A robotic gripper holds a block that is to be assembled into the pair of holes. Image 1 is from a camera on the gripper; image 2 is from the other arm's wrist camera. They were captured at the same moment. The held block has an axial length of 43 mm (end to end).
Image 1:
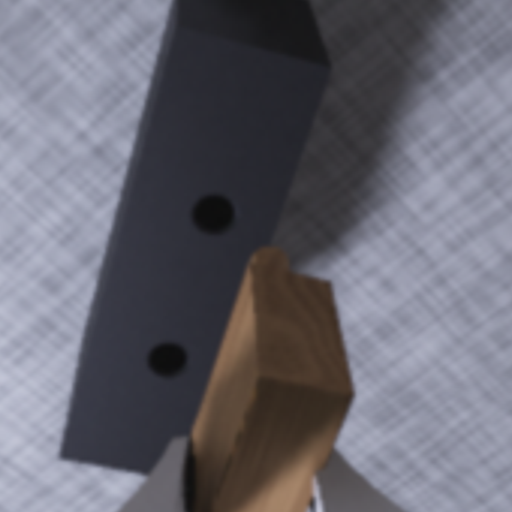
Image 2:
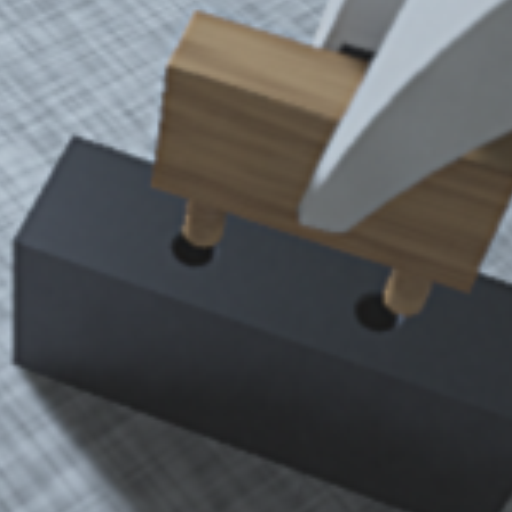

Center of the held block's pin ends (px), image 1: [241, 340]
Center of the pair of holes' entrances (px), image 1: [191, 290]
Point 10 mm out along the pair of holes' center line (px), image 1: [190, 320]
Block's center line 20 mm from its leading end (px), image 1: [245, 417]
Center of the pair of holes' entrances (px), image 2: [285, 279]
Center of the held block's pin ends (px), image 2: [301, 266]
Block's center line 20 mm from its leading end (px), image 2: [323, 191]
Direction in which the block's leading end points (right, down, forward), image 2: [-0.06, 0.61, 0.79]
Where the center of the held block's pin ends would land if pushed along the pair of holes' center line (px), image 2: [285, 322]
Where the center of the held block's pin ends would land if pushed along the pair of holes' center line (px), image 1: [238, 288]

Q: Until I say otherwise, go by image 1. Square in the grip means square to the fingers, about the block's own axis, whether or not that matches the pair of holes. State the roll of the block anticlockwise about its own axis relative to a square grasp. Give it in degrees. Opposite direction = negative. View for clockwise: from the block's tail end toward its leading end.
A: -20.7

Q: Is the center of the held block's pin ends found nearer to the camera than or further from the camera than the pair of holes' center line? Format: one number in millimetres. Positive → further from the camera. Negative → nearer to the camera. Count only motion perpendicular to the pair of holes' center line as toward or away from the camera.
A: -0.2

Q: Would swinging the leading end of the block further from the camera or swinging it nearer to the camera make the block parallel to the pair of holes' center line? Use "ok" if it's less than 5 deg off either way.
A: ok

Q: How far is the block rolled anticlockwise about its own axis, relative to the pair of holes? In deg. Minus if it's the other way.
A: +0.3

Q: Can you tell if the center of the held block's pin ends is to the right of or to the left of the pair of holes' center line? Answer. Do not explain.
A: Right

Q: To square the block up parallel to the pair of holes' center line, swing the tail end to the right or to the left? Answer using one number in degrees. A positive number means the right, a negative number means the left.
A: -0.1

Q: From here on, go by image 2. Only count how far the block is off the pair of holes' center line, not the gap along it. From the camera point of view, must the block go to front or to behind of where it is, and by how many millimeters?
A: To behind, 9.0 mm

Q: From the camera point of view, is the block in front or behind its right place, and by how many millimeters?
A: In front, 9.0 mm
